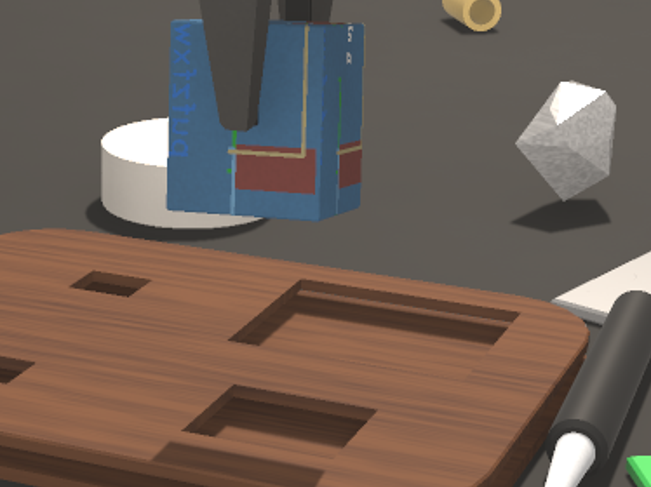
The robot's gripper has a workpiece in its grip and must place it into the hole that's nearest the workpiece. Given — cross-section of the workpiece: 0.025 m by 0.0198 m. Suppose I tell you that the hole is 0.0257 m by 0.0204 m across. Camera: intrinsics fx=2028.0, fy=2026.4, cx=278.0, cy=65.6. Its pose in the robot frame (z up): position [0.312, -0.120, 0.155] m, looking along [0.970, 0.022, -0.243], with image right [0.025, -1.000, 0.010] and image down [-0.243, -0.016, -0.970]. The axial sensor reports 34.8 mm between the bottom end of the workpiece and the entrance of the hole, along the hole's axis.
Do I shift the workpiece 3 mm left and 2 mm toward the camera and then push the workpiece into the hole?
No. That move goes the wrong way. Tilt the workpiece's top 11° toward the camera, pivoting on its bottom. Move the workpiece 3 mm right and 2 mm toward the camera. Then slide it straight in.

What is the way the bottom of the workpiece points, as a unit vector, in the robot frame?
[-0.19, 0.01, -0.98]

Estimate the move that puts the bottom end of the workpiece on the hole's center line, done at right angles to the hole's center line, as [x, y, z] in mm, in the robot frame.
[-1.9, -3.0, 0.0]

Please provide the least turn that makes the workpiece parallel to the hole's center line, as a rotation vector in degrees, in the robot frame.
[-1, -11, 0]

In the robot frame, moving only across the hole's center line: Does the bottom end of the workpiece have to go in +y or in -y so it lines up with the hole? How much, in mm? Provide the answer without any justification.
-y, 3 mm
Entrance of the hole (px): [280, 420]
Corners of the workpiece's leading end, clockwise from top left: [166, 210], [214, 197], [360, 208], [318, 222]
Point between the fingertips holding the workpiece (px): [272, 105]
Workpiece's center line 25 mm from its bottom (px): [268, 50]
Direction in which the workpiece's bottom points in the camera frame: [-0.03, 1.00, 0.05]
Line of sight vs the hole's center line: 66°
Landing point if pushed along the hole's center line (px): [262, 415]
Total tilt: 11°
